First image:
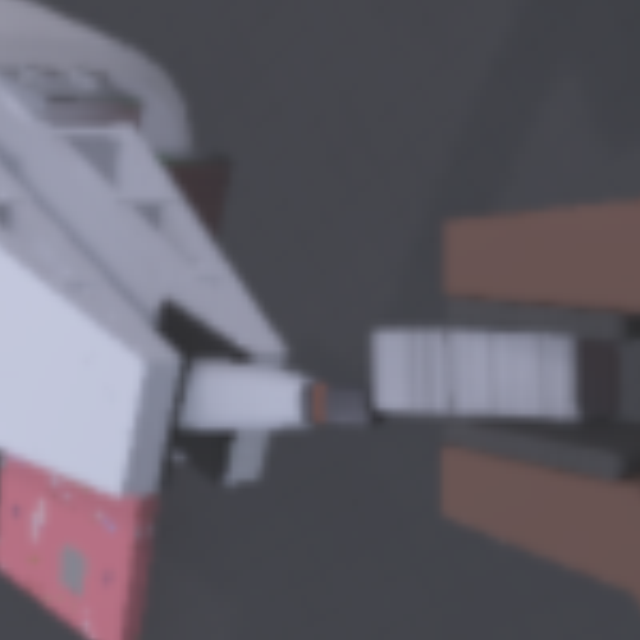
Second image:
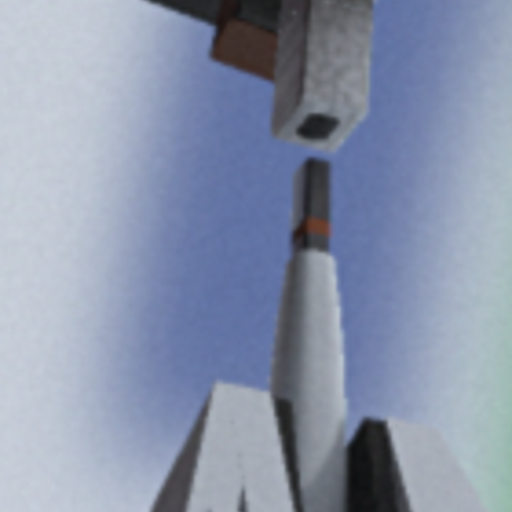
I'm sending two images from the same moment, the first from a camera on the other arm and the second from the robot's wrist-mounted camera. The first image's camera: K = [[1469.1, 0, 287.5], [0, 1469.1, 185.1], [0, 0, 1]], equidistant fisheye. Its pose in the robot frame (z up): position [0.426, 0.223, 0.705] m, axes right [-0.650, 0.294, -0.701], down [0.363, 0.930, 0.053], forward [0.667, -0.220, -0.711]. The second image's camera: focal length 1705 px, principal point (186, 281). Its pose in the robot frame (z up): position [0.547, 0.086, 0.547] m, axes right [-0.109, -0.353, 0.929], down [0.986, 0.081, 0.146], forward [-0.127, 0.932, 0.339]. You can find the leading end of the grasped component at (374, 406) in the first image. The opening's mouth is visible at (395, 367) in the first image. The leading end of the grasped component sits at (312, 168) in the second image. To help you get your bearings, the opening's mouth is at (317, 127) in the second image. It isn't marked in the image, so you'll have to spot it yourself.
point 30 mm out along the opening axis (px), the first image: (204, 361)
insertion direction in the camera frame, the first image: [0.63, -0.07, -0.77]
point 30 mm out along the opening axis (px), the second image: (292, 472)
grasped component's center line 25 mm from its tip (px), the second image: (304, 450)
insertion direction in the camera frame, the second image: [0.10, -0.90, 0.42]
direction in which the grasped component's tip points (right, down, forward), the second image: [0.06, -0.91, 0.42]
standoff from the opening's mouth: 1.8 mm
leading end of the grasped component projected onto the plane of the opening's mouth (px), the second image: (313, 149)
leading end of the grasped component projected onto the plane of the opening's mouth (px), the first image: (388, 406)

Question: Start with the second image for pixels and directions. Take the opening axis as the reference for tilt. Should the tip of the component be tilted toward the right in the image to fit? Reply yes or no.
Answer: yes

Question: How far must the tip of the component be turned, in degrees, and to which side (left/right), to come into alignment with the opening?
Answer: 2 degrees, right

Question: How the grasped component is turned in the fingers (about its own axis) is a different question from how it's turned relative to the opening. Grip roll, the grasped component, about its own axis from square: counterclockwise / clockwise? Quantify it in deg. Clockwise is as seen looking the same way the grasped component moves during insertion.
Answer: Can't tell exactly from this view: probably between 14° clockwise and 23° counterclockwise. A closer look or another angle would help.

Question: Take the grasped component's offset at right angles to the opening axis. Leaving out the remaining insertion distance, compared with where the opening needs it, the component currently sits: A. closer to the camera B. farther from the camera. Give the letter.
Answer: B

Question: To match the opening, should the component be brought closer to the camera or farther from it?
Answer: Closer

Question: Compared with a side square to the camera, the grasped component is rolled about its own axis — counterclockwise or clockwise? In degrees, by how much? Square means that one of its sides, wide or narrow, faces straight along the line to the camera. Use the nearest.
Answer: Unclear from this view: probably between 35° clockwise and 2° counterclockwise. I'd look again from closer, or from another side.

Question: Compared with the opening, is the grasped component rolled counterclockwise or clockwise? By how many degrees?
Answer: Unclear from this view: somewhere between 7° clockwise and 30° counterclockwise. I'd look again from closer, or from another side.
